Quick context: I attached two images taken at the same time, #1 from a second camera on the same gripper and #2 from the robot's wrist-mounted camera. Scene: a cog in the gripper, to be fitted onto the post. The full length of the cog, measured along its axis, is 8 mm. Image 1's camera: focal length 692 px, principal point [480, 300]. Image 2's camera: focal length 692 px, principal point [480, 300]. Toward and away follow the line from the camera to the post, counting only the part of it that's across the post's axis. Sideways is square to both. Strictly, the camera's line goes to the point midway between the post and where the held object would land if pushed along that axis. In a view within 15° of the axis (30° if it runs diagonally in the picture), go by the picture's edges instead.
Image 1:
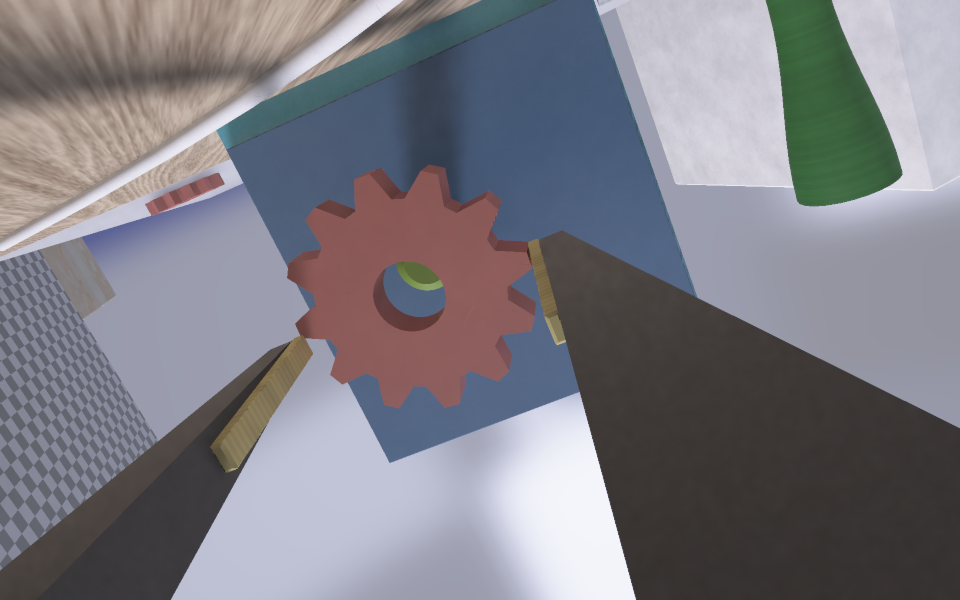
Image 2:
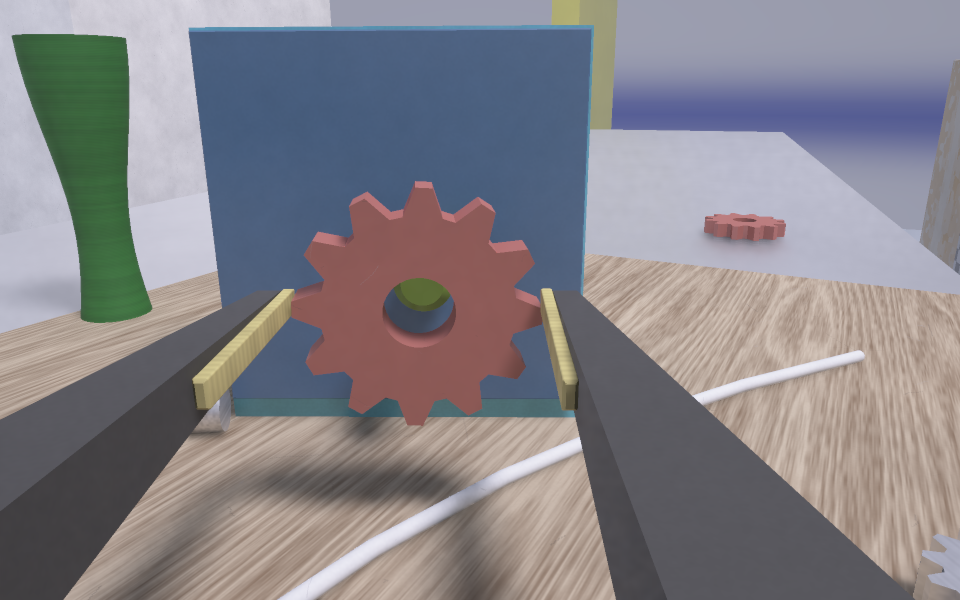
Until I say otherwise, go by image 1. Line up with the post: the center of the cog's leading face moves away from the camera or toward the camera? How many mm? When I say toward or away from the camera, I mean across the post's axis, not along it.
toward, 1.0 mm
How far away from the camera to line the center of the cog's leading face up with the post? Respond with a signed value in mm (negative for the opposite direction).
-1.0
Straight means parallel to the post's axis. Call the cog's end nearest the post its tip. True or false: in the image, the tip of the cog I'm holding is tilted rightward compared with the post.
True
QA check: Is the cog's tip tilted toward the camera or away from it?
The tip is tilted 4° toward the camera.
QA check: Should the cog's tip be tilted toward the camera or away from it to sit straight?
The tip should be tilted 4° away from the camera.
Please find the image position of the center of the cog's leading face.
[417, 284]
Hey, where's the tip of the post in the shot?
[425, 263]
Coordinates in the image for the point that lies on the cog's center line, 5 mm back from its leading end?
[412, 292]
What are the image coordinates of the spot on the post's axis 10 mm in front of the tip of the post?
[421, 275]
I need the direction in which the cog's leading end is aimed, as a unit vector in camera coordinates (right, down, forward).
[0.12, -0.32, 0.94]
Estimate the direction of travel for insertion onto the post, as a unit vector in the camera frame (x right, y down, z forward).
[0.02, -0.30, 0.95]
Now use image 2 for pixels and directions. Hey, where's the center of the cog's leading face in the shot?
[419, 300]
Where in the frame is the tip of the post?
[422, 285]
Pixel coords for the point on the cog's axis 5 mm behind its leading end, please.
[419, 308]
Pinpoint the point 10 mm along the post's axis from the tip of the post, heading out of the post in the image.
[417, 298]
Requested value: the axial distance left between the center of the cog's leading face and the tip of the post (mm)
13.5 mm
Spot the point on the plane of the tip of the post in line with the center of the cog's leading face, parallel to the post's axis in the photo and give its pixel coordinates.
[425, 282]
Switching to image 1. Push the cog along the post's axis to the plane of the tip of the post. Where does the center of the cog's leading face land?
[424, 267]
